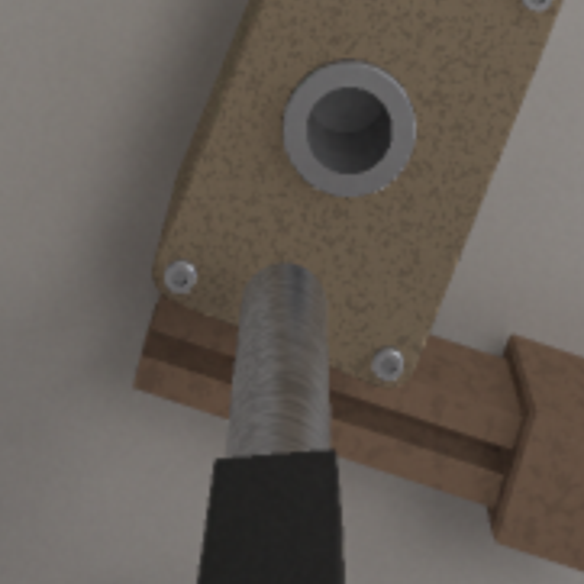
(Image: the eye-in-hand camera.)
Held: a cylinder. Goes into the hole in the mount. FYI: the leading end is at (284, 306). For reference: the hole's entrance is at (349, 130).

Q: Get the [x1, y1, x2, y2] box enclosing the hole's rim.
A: [305, 86, 392, 174]
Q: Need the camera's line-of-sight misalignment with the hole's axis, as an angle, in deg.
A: 21.7°
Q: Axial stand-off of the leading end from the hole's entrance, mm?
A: 23.6 mm
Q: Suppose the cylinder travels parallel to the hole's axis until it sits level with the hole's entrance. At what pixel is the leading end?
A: (287, 234)
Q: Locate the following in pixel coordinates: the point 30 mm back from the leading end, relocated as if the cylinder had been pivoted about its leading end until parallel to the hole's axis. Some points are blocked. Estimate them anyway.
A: (279, 430)
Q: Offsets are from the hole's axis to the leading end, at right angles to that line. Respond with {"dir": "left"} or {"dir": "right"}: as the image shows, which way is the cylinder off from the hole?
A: {"dir": "left"}
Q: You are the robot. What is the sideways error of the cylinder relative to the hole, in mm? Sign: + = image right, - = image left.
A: -11.7 mm
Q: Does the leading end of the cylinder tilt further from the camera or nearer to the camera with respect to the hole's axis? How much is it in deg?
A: 0.0°
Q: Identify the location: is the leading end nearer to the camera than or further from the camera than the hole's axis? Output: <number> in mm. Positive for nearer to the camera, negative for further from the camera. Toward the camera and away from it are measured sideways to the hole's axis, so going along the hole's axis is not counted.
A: -18.5
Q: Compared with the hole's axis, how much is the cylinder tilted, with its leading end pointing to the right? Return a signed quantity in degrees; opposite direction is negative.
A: 0.0
